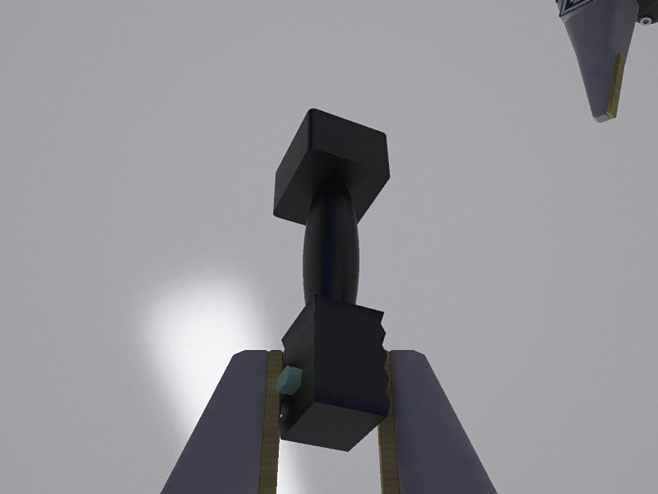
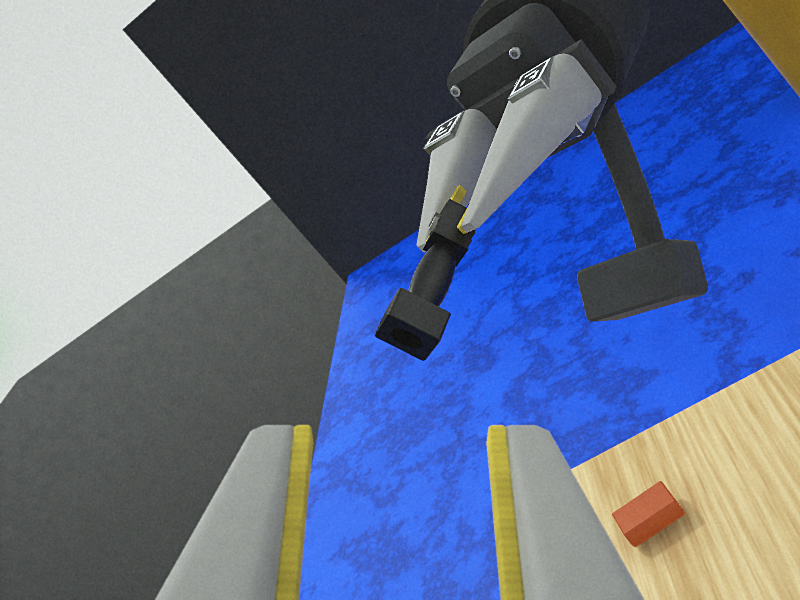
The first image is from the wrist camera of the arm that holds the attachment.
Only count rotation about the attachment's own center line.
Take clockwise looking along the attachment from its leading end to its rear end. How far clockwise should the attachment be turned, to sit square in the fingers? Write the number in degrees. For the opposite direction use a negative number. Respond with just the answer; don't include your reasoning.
24
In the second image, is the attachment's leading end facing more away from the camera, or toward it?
Toward
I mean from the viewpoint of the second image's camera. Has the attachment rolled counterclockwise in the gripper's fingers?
Yes
